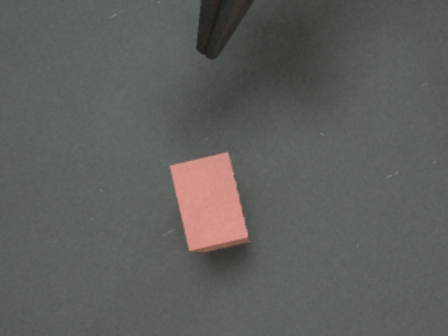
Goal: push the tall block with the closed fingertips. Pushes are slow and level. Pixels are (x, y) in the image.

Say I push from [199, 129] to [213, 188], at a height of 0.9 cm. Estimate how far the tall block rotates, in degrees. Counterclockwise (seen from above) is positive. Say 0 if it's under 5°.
0
